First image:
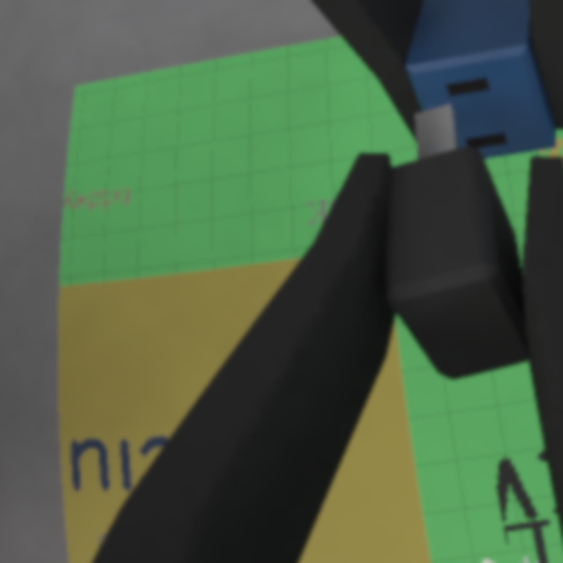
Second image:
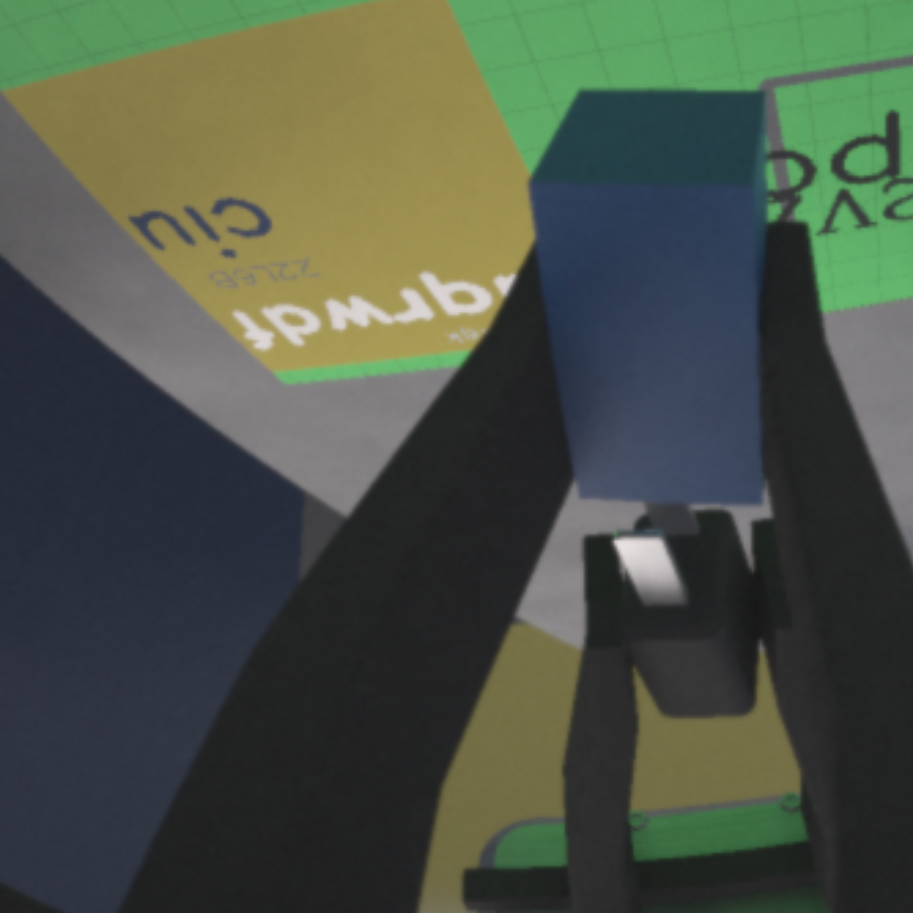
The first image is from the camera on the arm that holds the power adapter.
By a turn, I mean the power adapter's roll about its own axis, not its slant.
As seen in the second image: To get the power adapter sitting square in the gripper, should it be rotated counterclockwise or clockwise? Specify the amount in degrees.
12.9° counterclockwise

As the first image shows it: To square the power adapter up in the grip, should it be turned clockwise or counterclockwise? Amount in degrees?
12.9° clockwise

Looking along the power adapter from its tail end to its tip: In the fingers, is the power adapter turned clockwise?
No

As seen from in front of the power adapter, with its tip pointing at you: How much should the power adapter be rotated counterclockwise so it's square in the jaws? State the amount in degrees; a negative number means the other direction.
+12.9
